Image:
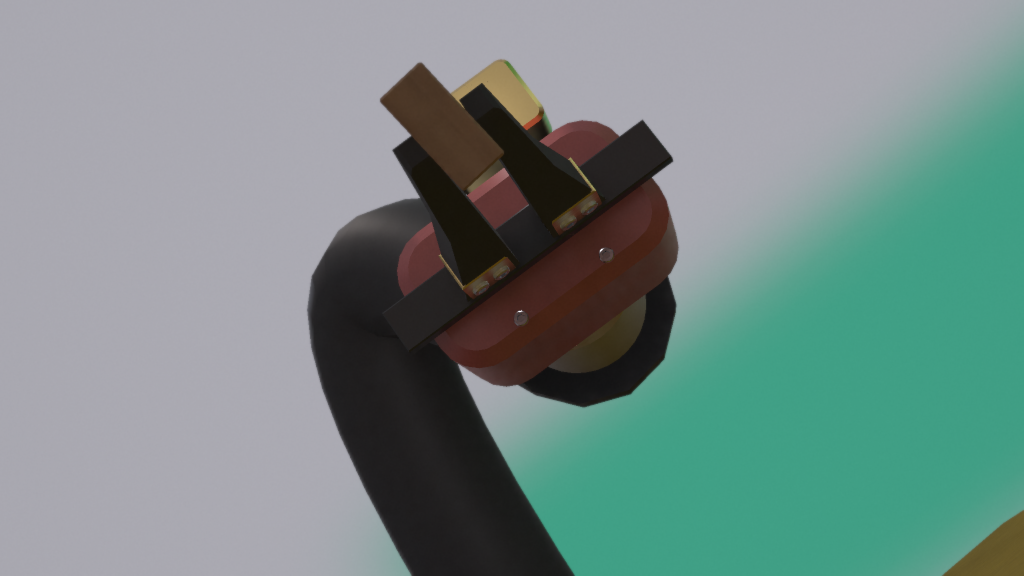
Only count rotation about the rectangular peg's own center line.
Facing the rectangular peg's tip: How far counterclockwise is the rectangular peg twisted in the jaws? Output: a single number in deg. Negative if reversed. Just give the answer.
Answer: +6
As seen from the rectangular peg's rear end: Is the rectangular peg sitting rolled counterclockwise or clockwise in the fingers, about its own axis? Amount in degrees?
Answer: clockwise, 6 deg
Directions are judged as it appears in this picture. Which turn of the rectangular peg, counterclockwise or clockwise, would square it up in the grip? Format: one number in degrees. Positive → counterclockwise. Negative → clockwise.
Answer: -6
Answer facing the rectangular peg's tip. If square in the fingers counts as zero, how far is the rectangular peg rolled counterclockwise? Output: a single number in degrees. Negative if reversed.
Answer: +6
